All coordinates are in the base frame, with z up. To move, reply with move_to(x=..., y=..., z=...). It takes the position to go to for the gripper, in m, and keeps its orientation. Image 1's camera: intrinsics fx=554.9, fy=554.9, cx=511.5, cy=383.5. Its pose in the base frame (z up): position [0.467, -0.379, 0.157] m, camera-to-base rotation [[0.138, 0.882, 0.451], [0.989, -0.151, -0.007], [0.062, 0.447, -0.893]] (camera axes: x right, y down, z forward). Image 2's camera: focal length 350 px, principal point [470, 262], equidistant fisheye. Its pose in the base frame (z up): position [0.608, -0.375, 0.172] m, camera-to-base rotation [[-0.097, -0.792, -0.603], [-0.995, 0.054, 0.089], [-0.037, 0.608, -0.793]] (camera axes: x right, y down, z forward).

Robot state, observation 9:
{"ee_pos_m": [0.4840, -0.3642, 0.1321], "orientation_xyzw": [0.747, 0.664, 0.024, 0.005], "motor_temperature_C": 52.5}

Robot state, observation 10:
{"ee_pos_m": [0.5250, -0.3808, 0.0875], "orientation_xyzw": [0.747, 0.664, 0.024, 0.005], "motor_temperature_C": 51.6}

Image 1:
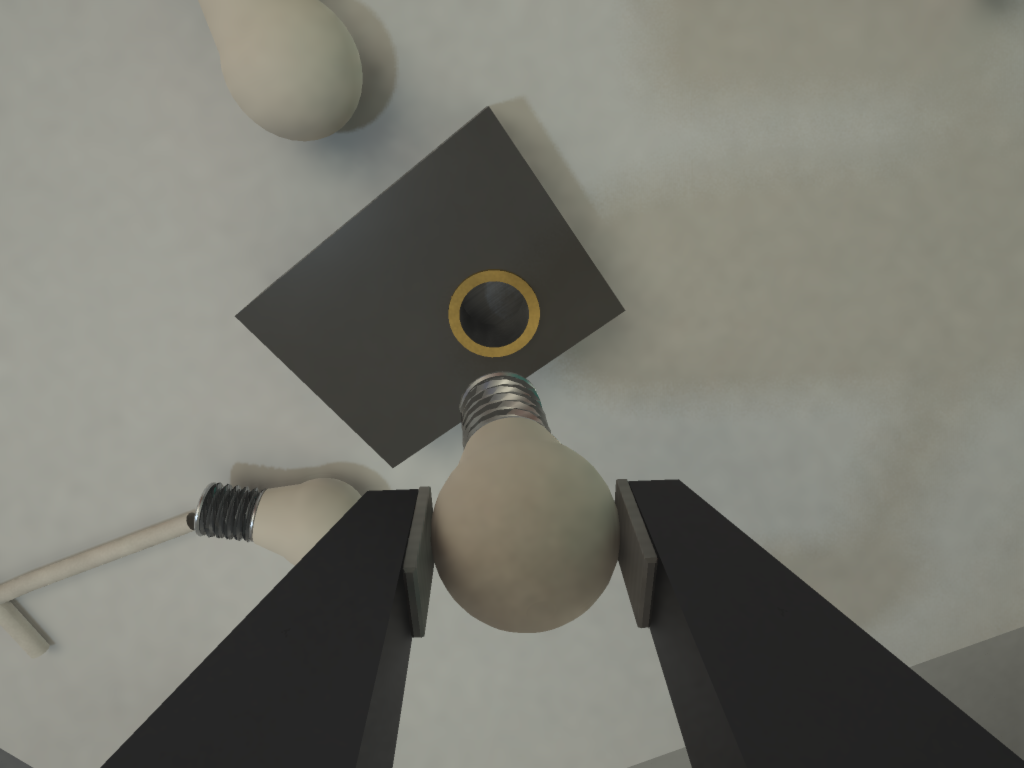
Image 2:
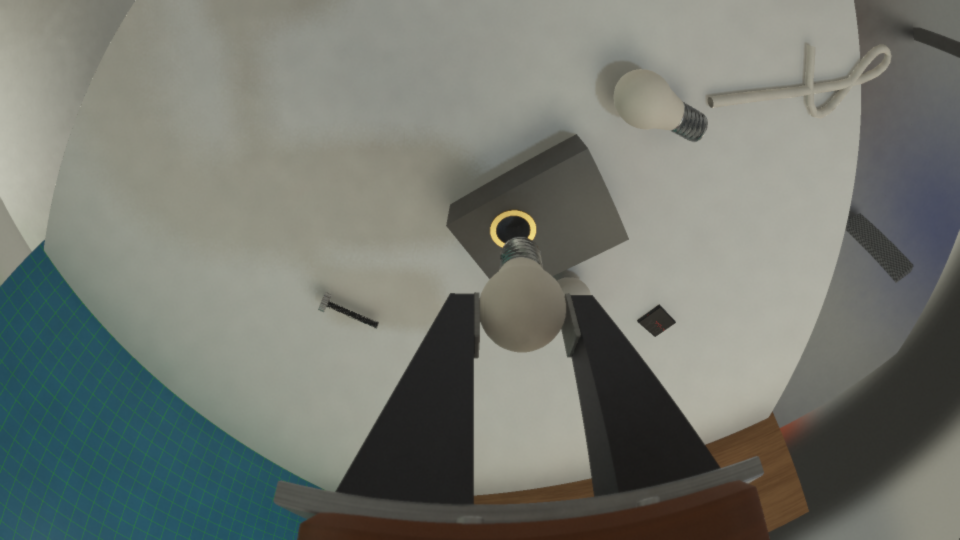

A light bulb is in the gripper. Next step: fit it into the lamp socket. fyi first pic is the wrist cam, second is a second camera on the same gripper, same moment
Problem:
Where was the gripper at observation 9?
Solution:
[0.4840, -0.3642, 0.1321]

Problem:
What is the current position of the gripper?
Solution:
[0.5250, -0.3808, 0.0875]

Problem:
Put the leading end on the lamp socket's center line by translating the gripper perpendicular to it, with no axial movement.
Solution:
move_to(x=0.5167, y=-0.3796, z=0.0875)
